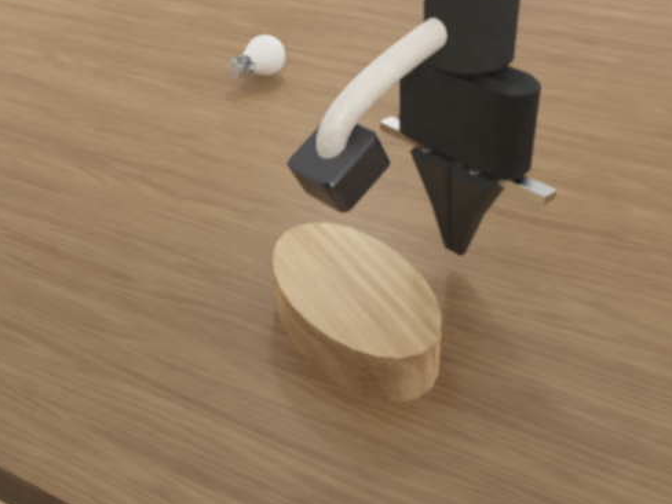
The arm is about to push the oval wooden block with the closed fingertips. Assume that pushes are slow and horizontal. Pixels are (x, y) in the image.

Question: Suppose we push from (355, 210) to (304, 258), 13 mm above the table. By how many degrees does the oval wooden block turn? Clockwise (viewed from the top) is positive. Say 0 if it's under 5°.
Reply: -15
